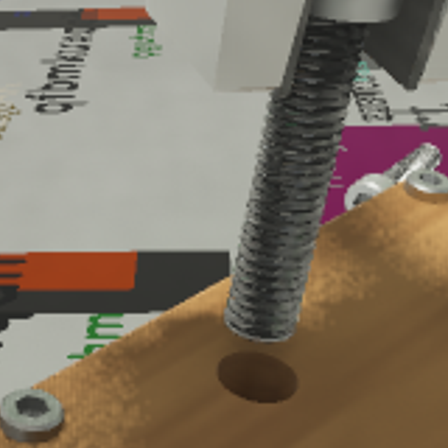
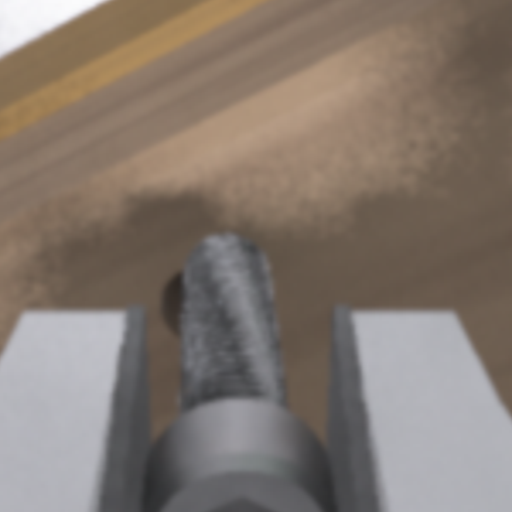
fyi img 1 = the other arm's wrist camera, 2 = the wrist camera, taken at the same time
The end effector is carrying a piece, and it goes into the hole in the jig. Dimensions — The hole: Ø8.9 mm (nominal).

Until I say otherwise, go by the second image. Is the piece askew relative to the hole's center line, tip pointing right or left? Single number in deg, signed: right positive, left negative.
-1
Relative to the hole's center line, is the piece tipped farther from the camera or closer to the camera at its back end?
Closer
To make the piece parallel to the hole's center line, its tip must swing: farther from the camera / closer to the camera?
Closer
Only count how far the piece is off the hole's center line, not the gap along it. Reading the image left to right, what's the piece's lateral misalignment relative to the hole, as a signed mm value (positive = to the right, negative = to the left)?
+2 mm
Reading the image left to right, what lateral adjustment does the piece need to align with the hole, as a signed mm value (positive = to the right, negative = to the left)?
-2 mm
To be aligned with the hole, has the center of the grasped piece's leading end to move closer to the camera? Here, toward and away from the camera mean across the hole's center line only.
No
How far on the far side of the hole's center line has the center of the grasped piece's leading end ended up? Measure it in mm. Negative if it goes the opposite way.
-5
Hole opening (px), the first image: (257, 376)
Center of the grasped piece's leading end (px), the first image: (258, 326)
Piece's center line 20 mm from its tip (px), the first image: (297, 152)
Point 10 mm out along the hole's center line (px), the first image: (277, 299)
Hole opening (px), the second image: (206, 306)
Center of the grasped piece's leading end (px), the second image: (226, 272)
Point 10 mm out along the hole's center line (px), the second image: (204, 362)
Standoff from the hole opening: 3 mm
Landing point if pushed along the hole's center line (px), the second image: (226, 258)
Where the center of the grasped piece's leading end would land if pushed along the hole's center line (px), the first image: (253, 346)
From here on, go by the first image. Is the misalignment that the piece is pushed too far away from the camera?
Yes
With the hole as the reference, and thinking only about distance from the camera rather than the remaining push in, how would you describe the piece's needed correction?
Closer to the camera
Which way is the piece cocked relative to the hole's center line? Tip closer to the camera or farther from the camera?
Closer
